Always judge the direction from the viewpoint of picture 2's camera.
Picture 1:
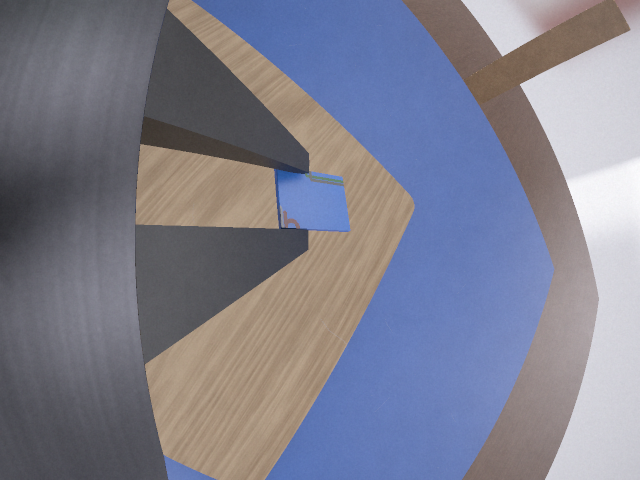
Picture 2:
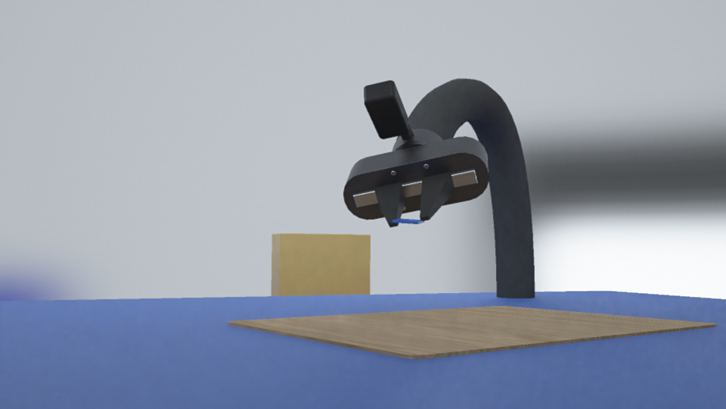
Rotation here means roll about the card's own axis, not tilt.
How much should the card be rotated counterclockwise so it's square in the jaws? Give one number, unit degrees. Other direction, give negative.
14
